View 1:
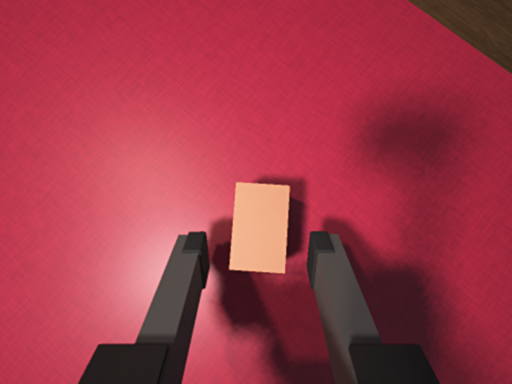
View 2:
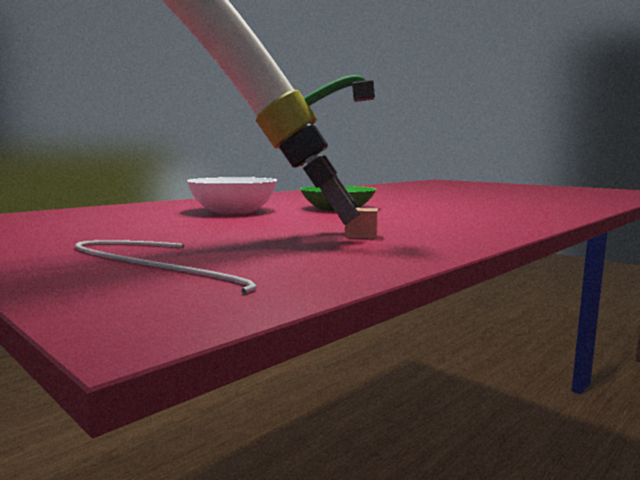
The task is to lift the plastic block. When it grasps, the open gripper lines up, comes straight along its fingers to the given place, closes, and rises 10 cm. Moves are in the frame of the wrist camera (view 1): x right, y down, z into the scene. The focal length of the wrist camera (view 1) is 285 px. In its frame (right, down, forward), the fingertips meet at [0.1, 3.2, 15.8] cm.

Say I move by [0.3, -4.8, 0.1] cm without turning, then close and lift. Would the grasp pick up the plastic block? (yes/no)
yes

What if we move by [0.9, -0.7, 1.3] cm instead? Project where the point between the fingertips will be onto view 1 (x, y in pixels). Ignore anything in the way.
[272, 234]

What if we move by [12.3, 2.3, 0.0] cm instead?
[480, 291]

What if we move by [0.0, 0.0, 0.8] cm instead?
[257, 247]

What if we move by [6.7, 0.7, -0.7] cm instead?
[384, 265]
